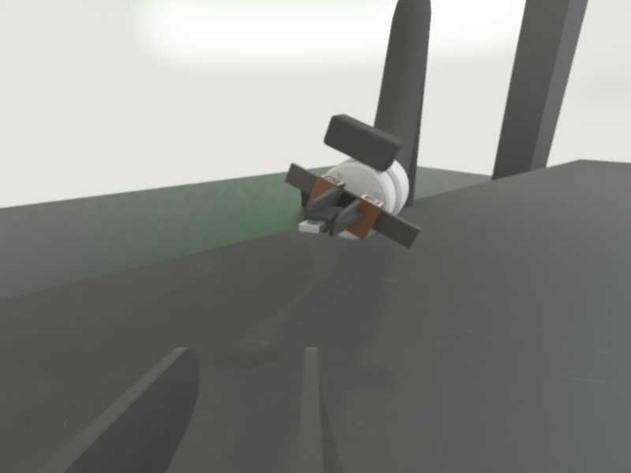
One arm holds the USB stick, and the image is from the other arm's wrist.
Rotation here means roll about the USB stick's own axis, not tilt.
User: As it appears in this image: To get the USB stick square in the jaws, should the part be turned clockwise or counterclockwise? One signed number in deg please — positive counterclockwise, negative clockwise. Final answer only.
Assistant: -23

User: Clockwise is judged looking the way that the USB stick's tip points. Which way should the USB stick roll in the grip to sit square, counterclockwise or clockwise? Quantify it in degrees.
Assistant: counterclockwise, 23°

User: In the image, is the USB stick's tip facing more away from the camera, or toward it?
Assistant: toward

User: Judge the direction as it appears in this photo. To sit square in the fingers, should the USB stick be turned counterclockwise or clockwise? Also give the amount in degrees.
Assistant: clockwise, 23°
